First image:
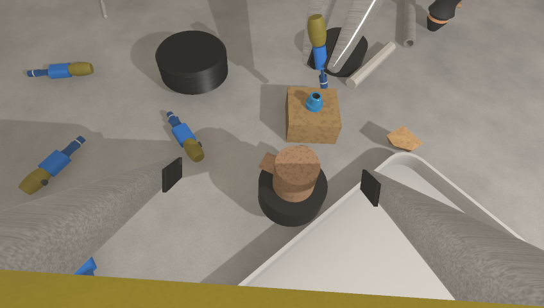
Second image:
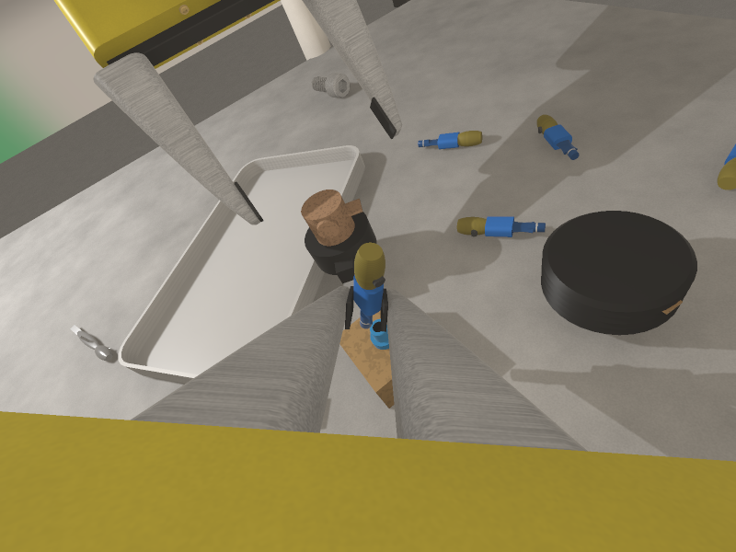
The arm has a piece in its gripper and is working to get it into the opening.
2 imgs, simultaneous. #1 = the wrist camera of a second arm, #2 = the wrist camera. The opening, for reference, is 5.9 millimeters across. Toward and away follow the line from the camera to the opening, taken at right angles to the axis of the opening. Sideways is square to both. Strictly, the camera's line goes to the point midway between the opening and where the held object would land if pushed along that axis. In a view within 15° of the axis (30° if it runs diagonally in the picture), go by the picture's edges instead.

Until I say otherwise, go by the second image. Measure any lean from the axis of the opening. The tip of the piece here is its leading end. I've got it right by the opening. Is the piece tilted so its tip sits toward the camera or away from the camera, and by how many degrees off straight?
Tip away from the camera, 11.0°

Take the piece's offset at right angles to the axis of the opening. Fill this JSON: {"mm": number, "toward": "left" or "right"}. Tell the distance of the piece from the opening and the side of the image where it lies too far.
{"mm": 4.3, "toward": "left"}

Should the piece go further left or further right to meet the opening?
right

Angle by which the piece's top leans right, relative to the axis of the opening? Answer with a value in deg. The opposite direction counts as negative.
+17.7

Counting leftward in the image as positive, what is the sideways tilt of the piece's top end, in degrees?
-17.7°
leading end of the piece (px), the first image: (324, 86)
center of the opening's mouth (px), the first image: (316, 95)
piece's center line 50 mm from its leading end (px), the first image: (315, 17)
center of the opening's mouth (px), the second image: (378, 326)
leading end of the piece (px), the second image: (365, 323)
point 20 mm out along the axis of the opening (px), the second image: (365, 304)
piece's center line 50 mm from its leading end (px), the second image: (370, 252)
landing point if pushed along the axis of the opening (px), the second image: (371, 333)
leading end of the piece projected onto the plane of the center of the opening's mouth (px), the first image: (321, 95)
